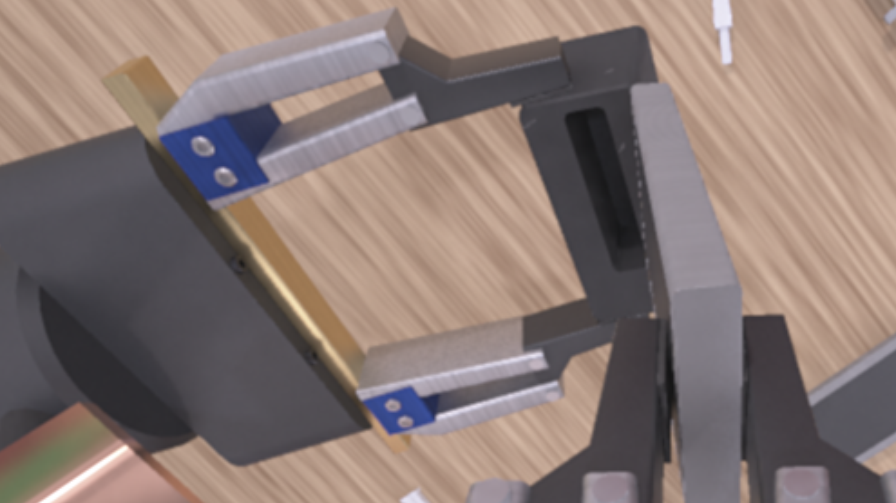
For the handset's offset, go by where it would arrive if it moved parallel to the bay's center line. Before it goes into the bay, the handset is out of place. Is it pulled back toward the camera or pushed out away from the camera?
Pulled back
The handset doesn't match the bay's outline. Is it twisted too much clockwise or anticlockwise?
clockwise
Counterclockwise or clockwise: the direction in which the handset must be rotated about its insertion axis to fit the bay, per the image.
counterclockwise
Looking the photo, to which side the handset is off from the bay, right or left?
Right
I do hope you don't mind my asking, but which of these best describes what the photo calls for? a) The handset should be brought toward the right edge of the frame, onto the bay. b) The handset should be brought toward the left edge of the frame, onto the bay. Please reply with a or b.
b
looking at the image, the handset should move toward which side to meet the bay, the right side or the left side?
the left side
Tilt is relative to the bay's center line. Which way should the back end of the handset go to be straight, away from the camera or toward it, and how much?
Away from the camera, 6 degrees.
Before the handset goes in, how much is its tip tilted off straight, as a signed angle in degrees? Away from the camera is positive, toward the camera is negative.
+6°
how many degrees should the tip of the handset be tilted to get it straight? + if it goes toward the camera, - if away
+6°
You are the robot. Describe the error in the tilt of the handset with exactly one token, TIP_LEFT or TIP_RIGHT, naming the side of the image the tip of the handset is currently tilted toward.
TIP_LEFT
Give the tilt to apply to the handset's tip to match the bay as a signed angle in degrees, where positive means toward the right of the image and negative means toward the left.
+6°
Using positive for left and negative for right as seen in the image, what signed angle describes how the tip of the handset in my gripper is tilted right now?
6°
